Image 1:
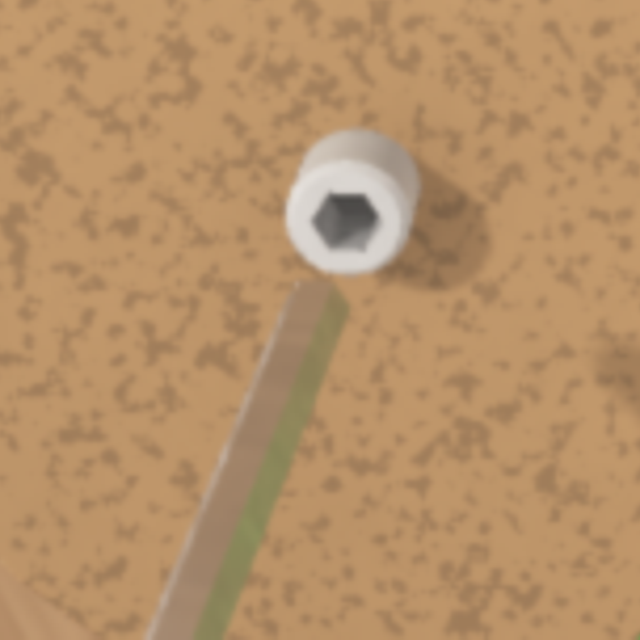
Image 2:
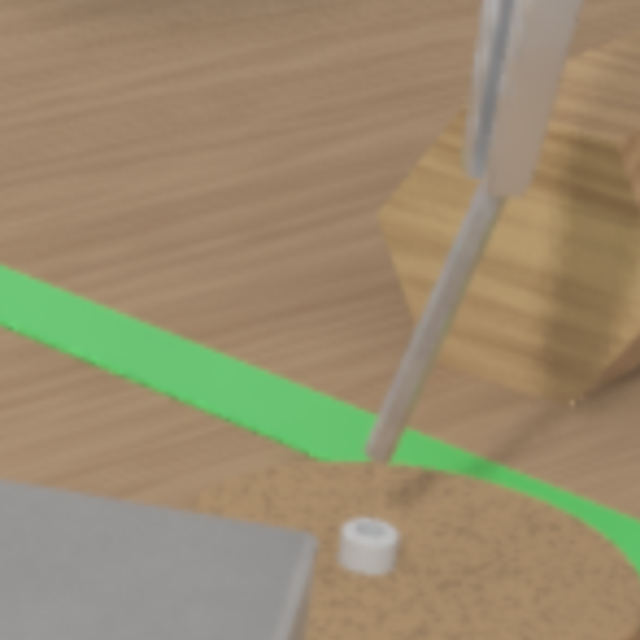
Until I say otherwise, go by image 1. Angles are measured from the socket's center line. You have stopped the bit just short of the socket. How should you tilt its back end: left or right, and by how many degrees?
Right, 2.8°
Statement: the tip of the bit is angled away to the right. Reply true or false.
true
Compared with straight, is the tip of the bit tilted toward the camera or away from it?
The tip is tilted 13.7° toward the camera.
